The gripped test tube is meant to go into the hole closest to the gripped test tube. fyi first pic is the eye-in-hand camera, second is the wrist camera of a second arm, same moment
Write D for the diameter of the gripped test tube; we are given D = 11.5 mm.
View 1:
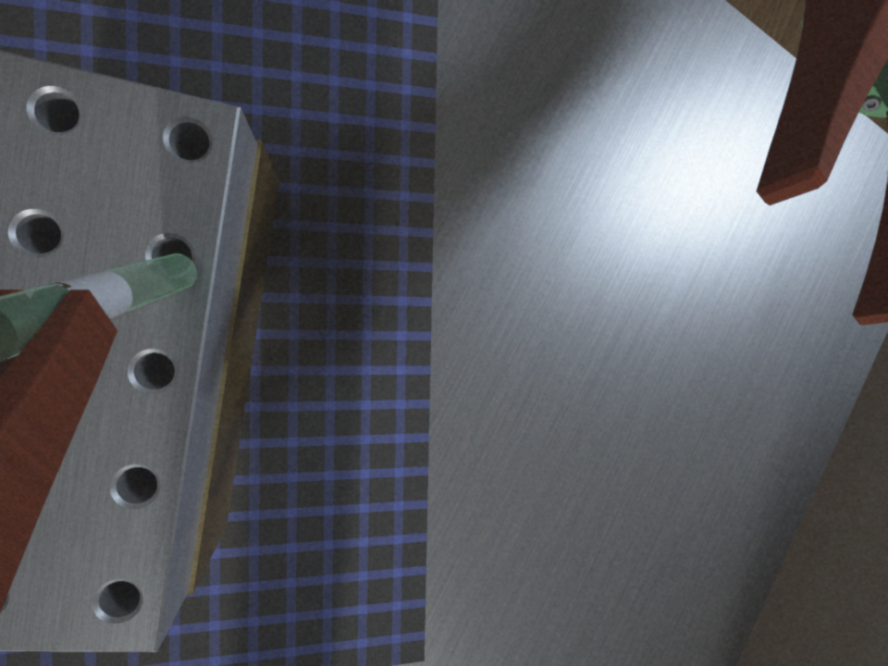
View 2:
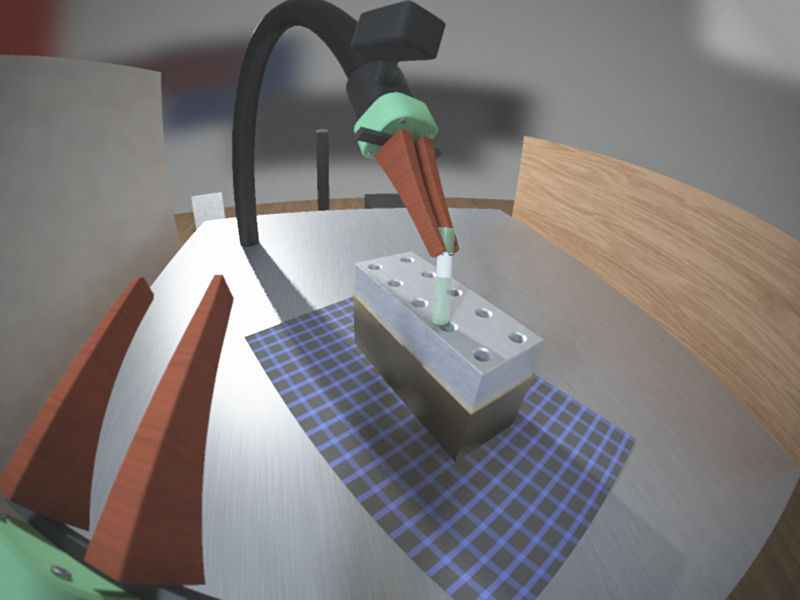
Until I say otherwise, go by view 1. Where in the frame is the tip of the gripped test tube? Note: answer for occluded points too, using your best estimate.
(180, 271)

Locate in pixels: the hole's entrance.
(170, 256)

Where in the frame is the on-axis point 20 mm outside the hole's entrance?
(148, 248)

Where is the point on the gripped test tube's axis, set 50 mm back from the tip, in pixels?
(67, 307)

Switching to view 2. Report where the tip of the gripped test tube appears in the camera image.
(440, 322)

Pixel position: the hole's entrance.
(447, 326)

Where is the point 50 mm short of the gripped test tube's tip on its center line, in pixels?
(445, 256)

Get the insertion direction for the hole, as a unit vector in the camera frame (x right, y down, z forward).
[-0.05, 0.85, 0.52]

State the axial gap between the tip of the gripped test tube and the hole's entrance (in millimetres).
2 mm

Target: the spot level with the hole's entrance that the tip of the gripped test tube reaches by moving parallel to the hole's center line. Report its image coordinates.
(440, 324)

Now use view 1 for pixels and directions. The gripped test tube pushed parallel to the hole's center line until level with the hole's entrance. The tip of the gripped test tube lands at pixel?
(182, 271)

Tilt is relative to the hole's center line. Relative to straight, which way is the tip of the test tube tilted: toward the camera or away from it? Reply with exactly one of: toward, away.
toward

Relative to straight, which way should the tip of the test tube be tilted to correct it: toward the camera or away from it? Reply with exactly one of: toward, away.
away

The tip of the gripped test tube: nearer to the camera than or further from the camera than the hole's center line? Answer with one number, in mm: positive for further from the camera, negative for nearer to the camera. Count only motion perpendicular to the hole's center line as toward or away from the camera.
-5

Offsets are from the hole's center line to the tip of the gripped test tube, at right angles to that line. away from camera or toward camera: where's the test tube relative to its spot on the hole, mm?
toward camera, 5 mm

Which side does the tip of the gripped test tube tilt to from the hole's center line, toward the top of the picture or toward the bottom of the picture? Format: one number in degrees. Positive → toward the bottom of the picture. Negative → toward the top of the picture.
-17

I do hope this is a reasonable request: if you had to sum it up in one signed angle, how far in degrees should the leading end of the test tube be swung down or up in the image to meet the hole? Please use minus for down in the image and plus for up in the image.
-17°
